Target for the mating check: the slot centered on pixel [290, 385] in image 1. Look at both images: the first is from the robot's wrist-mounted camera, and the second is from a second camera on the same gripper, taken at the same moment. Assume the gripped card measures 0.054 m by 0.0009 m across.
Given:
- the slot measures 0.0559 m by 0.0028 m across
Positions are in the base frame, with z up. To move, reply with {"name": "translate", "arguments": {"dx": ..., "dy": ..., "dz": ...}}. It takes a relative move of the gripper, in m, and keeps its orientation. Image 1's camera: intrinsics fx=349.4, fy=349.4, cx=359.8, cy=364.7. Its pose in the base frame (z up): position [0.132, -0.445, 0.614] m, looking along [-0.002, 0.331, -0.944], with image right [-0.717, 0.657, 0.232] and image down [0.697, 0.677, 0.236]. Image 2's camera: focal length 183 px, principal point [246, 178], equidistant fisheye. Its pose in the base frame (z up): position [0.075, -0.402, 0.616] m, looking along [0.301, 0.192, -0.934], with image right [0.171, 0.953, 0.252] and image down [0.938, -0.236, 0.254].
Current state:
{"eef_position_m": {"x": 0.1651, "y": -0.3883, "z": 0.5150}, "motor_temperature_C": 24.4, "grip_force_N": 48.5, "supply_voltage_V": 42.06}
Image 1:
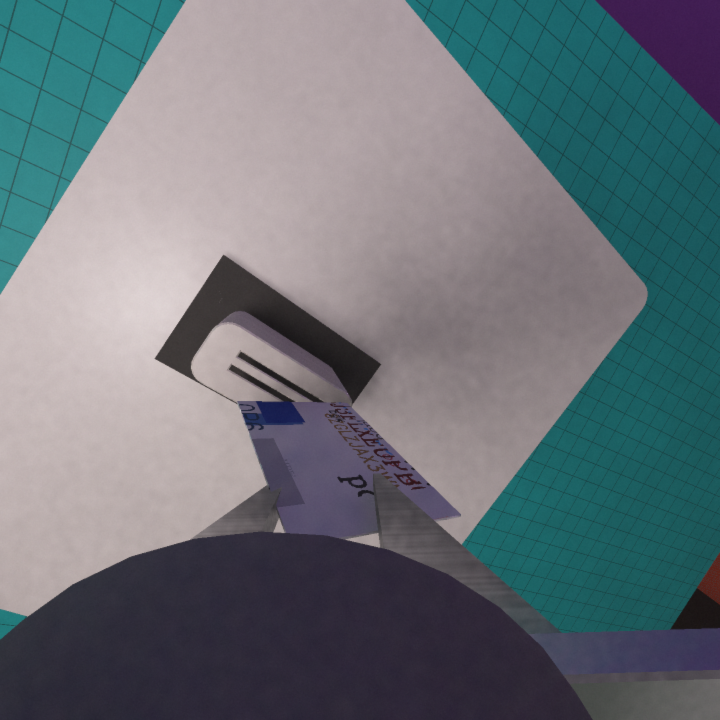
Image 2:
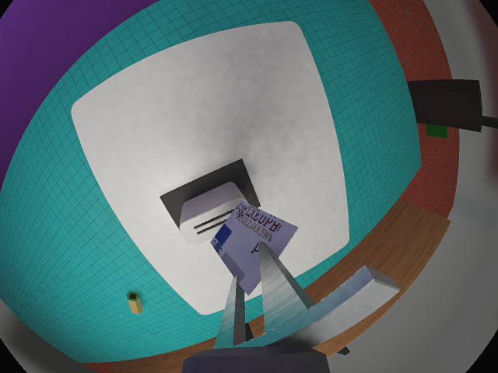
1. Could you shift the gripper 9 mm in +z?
{"name": "translate", "arguments": {"dx": 0.0000, "dy": 0.0000, "dz": 0.0090}}
